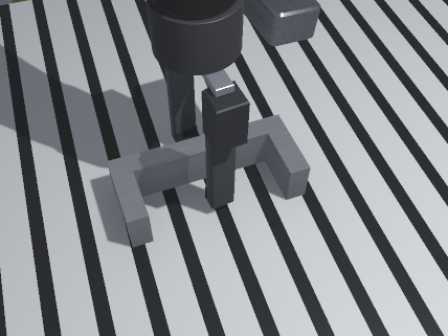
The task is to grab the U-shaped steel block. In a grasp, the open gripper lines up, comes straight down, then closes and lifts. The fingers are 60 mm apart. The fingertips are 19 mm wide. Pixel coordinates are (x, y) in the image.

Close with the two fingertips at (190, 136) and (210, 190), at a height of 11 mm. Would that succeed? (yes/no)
yes
